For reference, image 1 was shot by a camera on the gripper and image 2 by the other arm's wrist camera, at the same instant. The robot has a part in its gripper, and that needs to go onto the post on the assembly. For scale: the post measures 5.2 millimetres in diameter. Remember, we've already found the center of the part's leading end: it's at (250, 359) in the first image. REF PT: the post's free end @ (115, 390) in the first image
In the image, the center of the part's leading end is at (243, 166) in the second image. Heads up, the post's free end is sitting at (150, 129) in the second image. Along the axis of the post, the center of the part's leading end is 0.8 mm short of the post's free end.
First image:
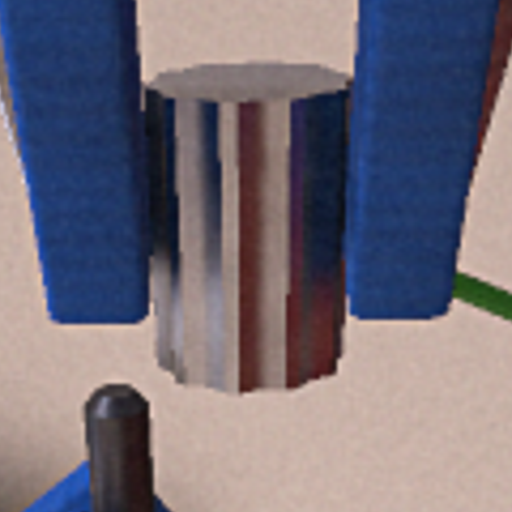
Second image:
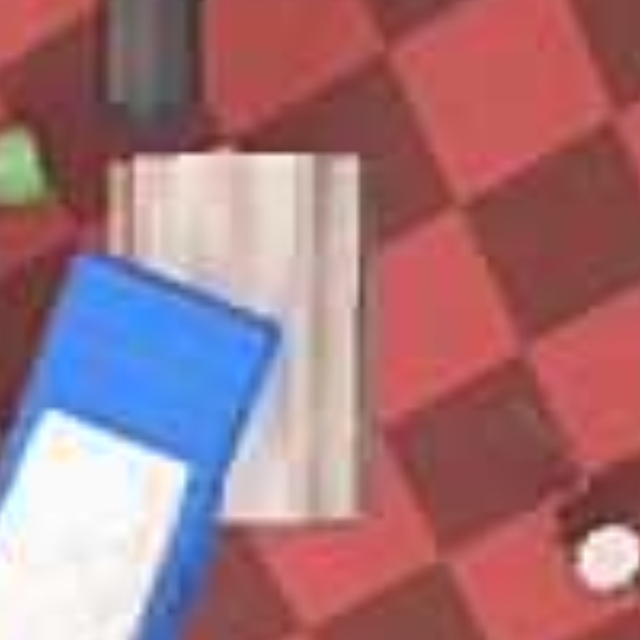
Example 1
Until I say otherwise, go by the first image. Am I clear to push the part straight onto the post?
Not yet. Move the part 0.0107 m left and 0.0035 m toward the camera. Then slide it straight on.
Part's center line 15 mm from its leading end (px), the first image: (249, 146)
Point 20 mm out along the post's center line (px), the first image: (93, 93)
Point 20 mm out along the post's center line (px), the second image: (150, 528)
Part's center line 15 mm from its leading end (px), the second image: (240, 440)
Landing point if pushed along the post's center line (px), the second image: (243, 151)
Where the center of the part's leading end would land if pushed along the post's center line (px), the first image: (250, 369)
